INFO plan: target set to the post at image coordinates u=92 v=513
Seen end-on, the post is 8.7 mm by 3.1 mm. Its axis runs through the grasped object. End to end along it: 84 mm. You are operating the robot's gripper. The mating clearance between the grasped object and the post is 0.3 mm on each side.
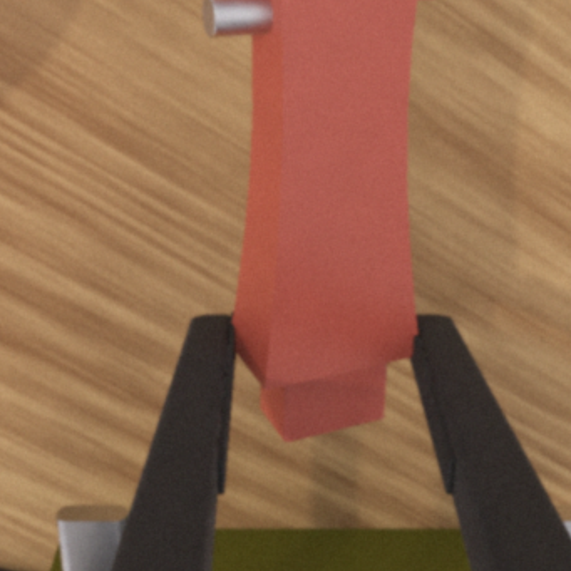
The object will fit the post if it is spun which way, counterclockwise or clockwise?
clockwise
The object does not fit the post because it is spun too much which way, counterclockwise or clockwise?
counterclockwise
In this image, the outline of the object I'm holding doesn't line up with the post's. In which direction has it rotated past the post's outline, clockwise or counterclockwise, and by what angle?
Counterclockwise, 22.7°.
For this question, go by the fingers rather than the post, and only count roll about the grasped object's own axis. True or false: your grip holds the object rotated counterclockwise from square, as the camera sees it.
True
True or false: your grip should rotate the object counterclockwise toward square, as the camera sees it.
False
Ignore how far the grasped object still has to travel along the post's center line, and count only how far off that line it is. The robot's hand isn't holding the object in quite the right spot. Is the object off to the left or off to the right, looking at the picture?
It's off to the right.
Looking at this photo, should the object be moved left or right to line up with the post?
It should be moved left.
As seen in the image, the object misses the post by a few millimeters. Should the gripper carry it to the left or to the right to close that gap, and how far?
To the left, 30.2 mm
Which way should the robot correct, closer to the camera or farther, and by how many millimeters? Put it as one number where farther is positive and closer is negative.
-16.2 mm
